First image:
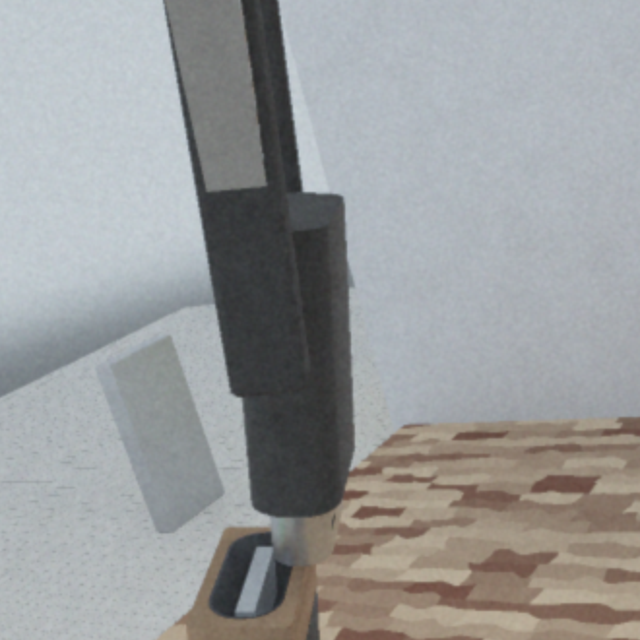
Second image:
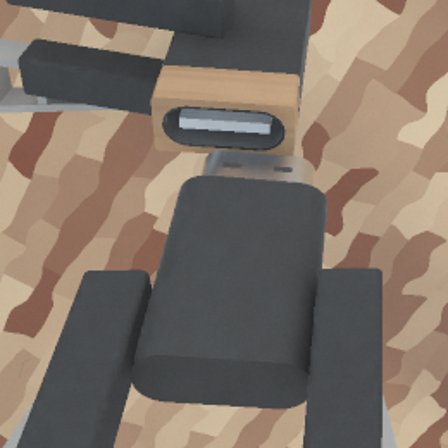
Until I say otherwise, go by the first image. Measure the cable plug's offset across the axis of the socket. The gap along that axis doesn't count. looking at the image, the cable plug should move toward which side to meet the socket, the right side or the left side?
the left side
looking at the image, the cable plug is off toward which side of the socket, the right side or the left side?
the right side
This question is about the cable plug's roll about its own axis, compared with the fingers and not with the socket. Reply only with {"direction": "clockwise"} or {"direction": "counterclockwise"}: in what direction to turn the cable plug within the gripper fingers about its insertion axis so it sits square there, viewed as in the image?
{"direction": "counterclockwise"}
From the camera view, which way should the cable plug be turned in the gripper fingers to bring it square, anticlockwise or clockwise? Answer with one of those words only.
anticlockwise
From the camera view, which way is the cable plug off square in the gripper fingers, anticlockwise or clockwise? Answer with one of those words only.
clockwise
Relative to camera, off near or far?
Far
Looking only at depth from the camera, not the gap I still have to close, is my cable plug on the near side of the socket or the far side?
It's on the far side.
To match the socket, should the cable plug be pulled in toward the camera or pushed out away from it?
Pulled in
